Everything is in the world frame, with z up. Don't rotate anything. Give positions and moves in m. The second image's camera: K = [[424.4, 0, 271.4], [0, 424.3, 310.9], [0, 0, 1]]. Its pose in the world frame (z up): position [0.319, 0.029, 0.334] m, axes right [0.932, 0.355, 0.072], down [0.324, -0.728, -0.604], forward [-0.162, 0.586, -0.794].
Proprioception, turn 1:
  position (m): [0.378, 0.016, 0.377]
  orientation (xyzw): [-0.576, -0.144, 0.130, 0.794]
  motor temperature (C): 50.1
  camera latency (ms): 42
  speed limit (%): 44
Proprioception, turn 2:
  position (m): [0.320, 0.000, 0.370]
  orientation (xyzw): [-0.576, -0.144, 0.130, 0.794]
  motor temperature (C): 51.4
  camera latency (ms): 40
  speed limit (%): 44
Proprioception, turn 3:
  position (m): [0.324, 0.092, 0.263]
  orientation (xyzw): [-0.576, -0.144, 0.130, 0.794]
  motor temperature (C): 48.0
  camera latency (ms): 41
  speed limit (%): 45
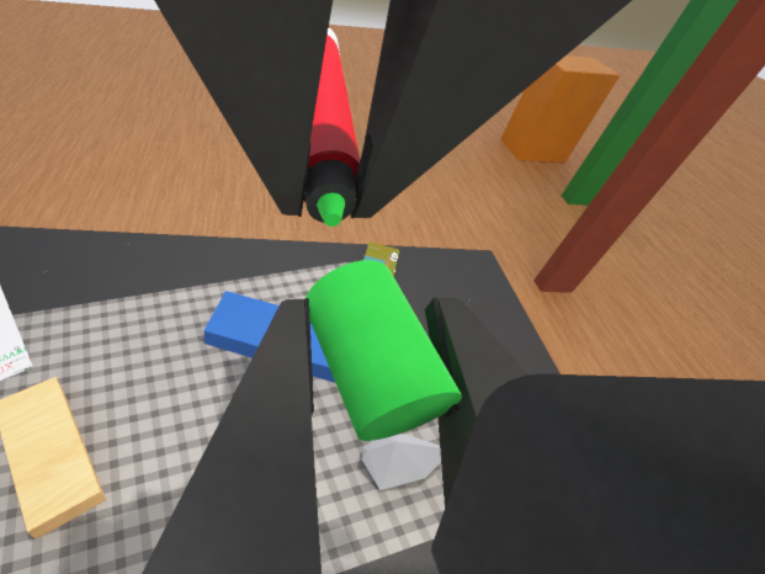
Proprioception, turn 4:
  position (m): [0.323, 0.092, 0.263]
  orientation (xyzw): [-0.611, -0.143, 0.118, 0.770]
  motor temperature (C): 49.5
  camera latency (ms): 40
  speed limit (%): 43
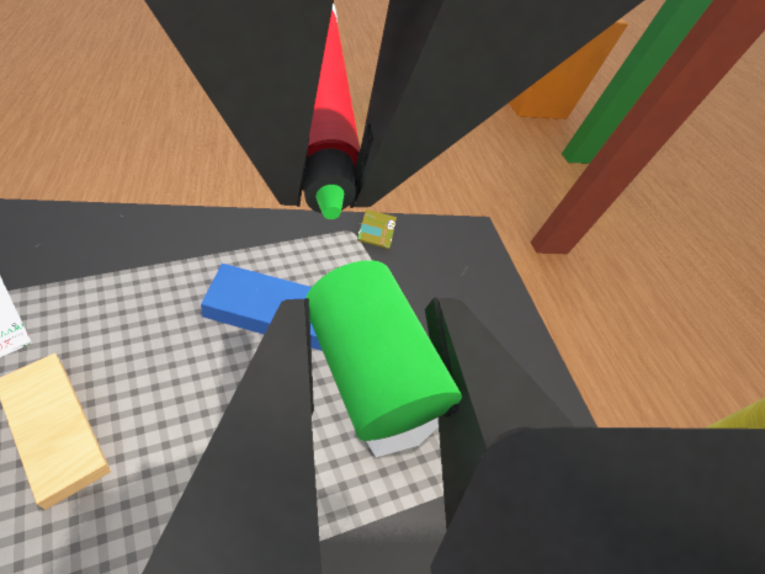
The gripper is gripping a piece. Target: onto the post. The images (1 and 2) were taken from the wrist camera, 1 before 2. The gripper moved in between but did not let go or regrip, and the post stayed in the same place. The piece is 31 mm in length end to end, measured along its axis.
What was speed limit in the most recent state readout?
43%
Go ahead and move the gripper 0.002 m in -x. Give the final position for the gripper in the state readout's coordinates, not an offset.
[0.321, 0.092, 0.263]
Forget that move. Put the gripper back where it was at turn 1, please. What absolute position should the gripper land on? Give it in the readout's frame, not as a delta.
[0.378, 0.016, 0.377]
